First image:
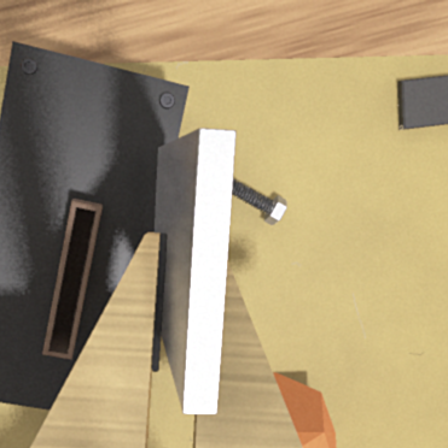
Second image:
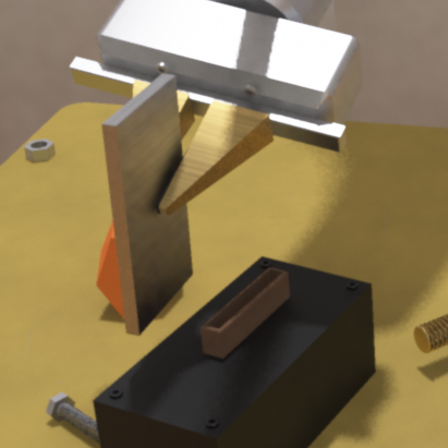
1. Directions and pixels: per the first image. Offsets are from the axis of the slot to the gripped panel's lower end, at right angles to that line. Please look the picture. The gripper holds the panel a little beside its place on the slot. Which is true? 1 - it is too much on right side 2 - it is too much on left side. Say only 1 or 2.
1
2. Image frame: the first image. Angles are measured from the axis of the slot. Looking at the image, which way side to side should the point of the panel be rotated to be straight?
Left
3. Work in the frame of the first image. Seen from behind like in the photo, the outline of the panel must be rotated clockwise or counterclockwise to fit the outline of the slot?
clockwise
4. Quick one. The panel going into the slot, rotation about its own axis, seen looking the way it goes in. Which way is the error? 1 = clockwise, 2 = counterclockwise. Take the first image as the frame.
2
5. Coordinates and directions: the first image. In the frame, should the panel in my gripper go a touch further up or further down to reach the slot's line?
down
